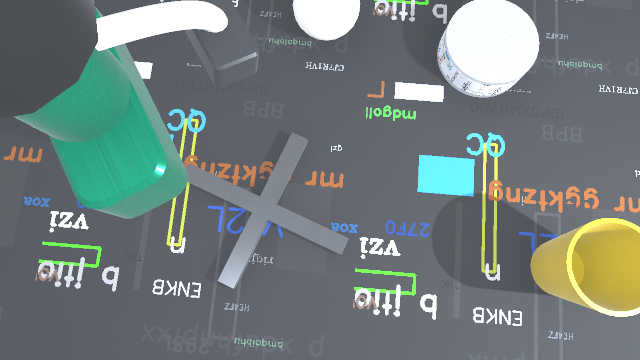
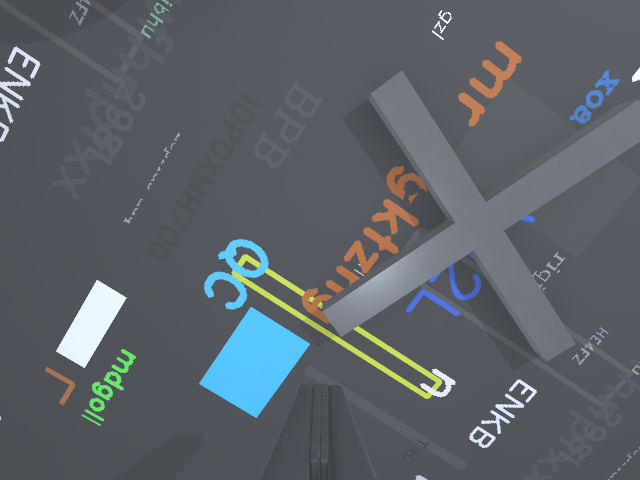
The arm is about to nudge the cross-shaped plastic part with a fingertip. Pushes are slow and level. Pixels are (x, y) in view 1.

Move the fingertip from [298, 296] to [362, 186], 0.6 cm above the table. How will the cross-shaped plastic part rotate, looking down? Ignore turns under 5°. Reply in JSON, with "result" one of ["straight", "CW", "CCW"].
{"result": "CCW"}
